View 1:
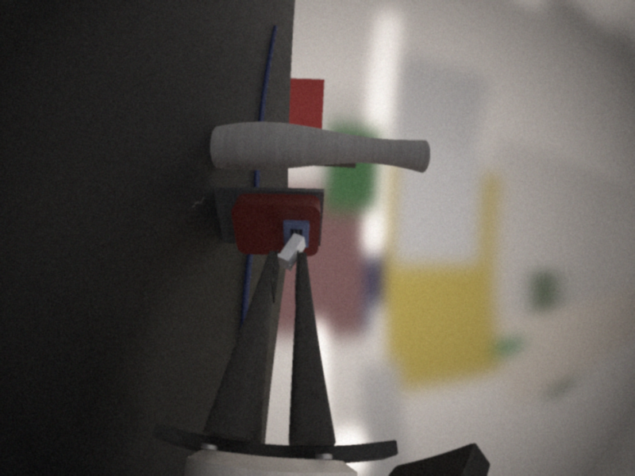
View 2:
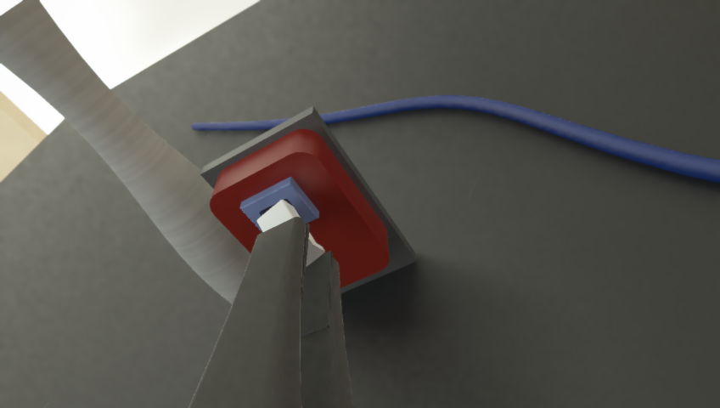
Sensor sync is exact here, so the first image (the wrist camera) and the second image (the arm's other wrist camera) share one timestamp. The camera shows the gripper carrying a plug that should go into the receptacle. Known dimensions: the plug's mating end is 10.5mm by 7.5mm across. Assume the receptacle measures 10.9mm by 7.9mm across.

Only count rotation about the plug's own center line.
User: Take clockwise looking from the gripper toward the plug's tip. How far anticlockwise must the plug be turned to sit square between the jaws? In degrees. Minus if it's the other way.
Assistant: -6.6
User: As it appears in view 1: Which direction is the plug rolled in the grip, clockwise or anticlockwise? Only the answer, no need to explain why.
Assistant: anticlockwise
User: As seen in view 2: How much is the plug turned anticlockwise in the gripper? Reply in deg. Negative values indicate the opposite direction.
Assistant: 6.6
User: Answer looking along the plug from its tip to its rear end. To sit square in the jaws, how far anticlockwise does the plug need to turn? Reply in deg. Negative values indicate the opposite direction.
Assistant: 6.6
